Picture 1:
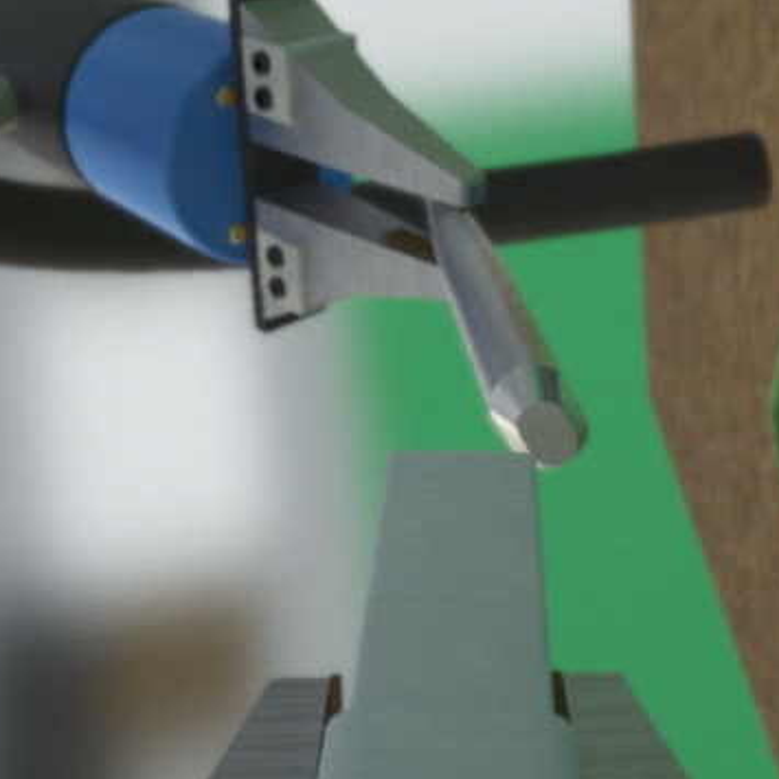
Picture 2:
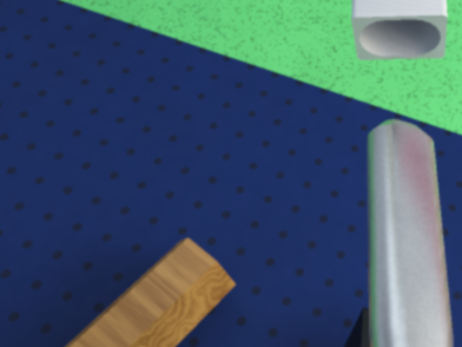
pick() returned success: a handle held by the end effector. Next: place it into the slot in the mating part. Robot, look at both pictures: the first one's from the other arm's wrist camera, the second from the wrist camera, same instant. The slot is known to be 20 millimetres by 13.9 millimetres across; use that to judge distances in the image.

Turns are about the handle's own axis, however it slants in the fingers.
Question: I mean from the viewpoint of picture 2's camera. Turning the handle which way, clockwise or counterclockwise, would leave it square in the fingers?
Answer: Counterclockwise
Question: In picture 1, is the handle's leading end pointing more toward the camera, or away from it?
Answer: Toward
